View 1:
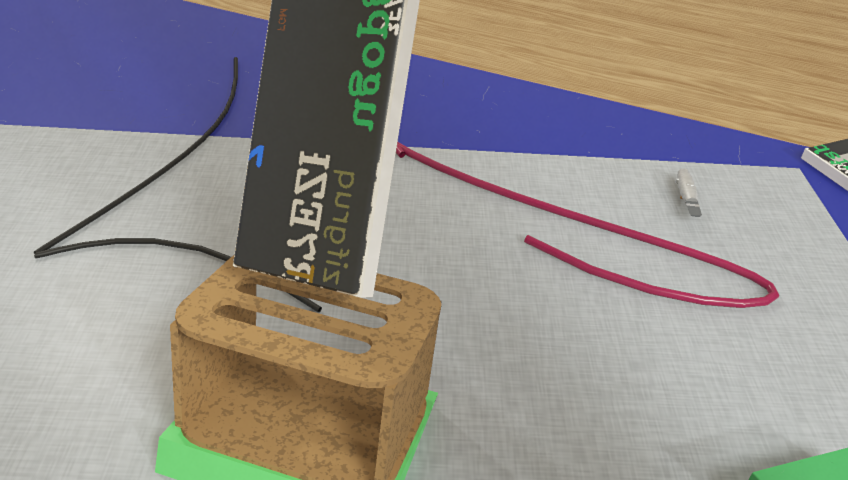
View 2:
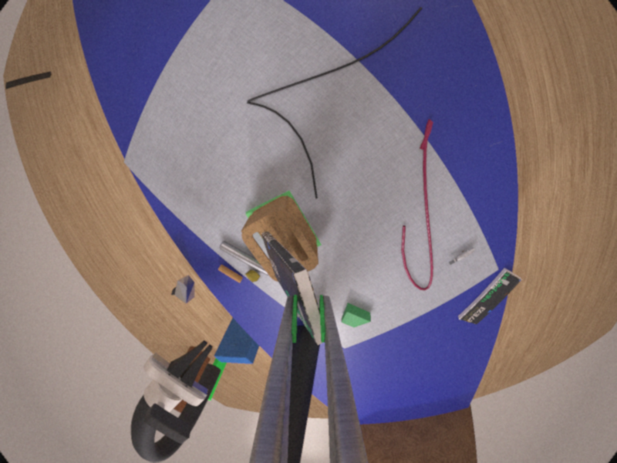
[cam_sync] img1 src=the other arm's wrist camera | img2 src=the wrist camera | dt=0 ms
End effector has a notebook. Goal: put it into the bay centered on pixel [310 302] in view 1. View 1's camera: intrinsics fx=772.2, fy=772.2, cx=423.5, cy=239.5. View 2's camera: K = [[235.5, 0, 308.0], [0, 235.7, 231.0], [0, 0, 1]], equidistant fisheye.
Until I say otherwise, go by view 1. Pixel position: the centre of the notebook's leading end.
(298,280)
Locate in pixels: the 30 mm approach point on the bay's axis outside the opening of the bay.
(314,227)
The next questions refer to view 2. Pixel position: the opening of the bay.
(280,247)
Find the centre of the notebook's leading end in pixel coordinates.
(272,255)
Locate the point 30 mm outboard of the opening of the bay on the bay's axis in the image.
(277,262)
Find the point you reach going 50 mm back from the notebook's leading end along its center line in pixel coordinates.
(283,270)
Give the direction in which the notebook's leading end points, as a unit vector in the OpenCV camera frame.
[-0.33, -0.17, 0.93]
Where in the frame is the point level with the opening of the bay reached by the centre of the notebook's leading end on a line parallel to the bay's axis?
(273,249)
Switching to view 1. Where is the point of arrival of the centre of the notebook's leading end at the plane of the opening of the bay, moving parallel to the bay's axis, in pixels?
(297,312)
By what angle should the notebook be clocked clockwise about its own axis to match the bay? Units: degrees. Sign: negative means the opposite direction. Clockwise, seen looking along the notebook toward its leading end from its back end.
-16
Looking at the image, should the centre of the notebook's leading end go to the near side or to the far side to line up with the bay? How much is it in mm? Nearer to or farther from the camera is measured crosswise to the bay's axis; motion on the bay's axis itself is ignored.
Far side, 6.8 mm
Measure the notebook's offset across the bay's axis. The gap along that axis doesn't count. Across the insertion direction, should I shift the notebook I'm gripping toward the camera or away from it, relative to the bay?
I should shift it away from the camera.
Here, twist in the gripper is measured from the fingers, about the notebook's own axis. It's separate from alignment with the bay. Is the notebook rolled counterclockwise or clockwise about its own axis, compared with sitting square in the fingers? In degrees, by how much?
Counterclockwise, 15 degrees
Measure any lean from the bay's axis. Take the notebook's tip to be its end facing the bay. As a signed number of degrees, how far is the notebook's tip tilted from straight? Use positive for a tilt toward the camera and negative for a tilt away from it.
+24°
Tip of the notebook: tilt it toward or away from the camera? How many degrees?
Away, 24°
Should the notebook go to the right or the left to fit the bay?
It should go to the right.
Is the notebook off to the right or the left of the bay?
It's off to the left.
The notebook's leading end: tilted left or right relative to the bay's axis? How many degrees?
Left, 6 degrees
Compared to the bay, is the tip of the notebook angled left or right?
Left.
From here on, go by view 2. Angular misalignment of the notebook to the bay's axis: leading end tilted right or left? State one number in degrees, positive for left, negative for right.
15
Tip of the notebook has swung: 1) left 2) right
1
